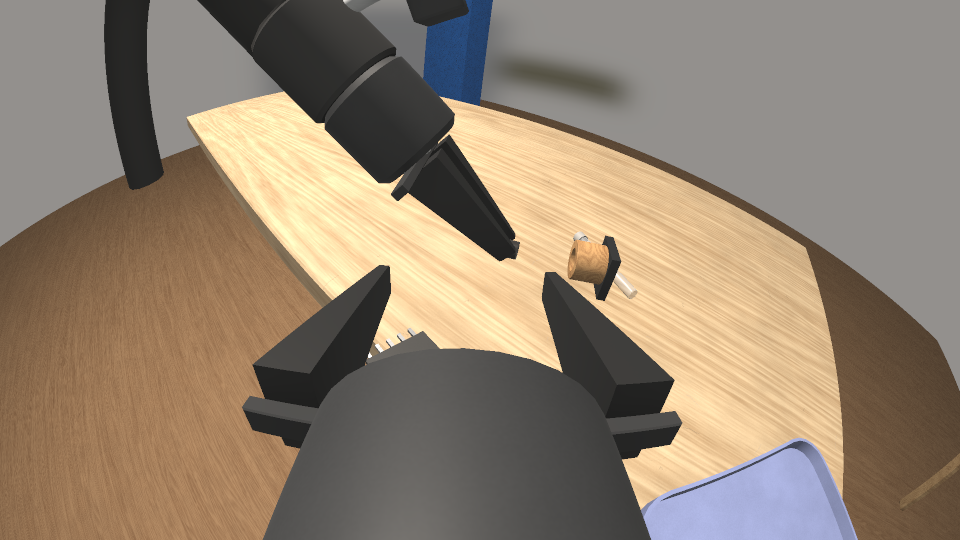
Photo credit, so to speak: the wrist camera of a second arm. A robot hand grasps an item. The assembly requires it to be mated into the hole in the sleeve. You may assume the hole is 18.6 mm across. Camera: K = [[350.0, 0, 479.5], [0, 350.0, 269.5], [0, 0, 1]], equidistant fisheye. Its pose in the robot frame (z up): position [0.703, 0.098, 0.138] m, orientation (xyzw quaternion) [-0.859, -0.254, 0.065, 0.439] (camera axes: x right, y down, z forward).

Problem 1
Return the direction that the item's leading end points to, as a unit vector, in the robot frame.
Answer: [0.98, 0.22, 0.02]
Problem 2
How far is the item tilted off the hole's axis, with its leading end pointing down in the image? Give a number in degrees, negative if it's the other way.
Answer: +4
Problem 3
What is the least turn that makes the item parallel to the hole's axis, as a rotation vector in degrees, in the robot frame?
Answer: [0, 1, 9]
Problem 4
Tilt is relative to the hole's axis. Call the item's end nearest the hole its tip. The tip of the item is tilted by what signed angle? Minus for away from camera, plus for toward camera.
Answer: +8°
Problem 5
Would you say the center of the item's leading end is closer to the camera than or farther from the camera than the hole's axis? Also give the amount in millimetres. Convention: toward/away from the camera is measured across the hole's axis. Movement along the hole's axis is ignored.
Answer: Unclear from this view: probably between 5 mm closer and 12 mm farther. I'd look again from closer, or from another side.
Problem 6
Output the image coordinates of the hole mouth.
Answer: (572, 259)
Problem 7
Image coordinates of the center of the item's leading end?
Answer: (517, 250)
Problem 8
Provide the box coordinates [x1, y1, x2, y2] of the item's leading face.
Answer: [515, 241, 519, 259]
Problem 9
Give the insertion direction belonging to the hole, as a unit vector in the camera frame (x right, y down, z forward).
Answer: [0.98, 0.18, -0.05]
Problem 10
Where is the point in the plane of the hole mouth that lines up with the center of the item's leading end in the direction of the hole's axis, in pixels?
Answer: (572, 260)
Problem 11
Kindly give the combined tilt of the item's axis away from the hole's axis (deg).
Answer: 9
